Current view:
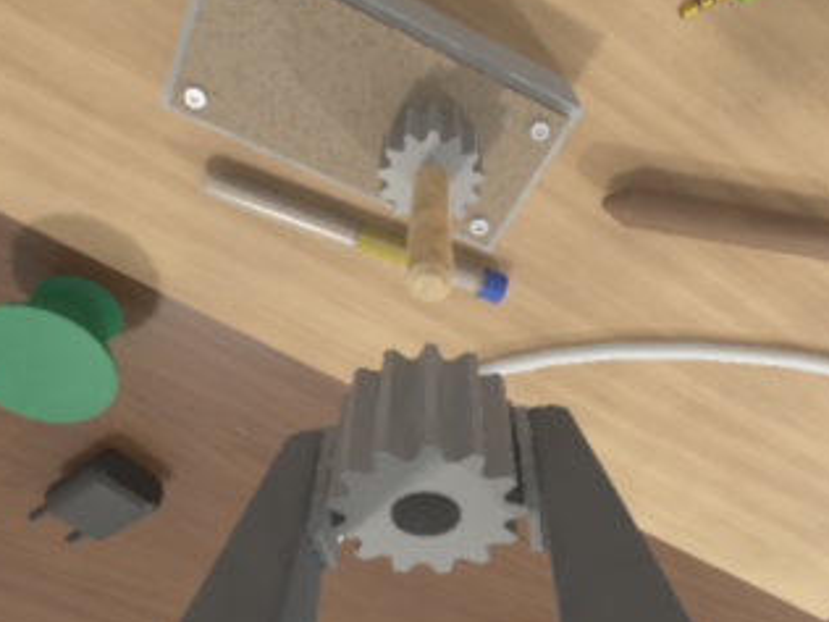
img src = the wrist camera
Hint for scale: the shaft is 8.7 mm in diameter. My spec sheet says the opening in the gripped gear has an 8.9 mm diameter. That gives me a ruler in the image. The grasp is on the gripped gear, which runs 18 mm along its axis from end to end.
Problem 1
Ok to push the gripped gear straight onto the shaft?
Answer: Yes. It's lined up and straight, so push it straight on.
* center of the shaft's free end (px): (429, 287)
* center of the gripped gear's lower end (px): (427, 409)
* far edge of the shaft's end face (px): (429, 298)
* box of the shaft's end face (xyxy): [414, 275, 443, 298]
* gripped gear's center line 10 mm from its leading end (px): (426, 463)
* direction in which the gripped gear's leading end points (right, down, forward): [0.01, -0.57, 0.82]
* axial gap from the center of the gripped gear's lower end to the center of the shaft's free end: 31 mm
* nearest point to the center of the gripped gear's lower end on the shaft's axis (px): (427, 408)
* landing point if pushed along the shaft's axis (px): (428, 287)
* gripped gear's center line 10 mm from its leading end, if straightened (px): (426, 463)
